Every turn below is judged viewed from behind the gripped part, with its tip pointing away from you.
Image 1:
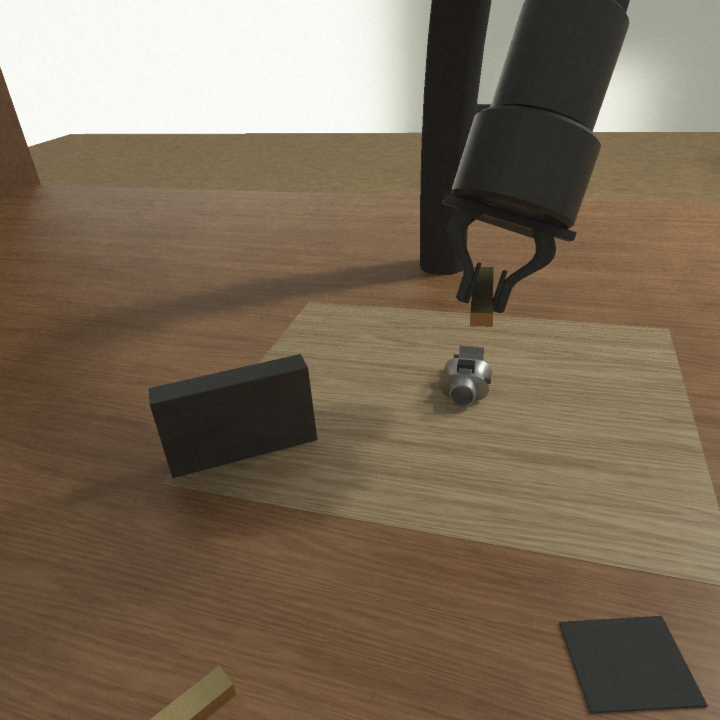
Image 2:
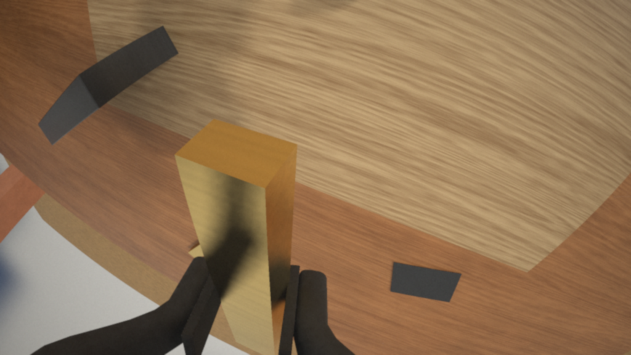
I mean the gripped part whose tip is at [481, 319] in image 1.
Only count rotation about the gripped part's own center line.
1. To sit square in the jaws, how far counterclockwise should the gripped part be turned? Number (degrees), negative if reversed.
18
